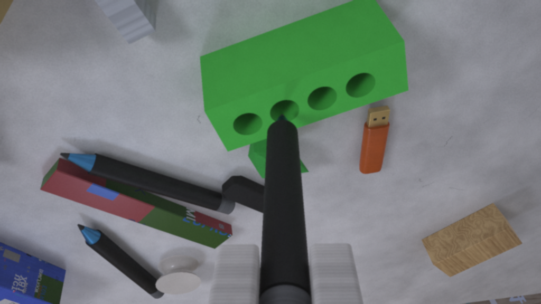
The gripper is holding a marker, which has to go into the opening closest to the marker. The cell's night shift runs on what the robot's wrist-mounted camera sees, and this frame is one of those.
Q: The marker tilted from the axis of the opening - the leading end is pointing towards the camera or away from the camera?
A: away
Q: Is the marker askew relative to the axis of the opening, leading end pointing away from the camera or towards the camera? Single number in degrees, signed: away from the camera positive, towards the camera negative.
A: 17
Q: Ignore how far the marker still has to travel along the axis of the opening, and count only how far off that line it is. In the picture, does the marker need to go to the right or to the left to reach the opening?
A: It needs to go to the right.
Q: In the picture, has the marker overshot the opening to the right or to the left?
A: It has overshot to the left.
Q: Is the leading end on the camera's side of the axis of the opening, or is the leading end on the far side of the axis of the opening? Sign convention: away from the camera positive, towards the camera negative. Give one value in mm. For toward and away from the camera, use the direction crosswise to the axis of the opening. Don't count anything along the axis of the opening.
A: -1.9
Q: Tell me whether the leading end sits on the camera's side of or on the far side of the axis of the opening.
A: camera's side
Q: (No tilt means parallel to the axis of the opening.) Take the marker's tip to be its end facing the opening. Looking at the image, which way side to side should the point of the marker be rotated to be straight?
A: Left
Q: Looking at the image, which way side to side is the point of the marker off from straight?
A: Right
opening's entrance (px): (284, 111)
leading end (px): (282, 115)
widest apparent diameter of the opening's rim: 30 px
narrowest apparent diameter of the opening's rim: 22 px
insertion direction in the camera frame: [-0.16, -0.71, 0.69]
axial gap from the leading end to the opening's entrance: 3.9 mm
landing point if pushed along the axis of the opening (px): (280, 109)
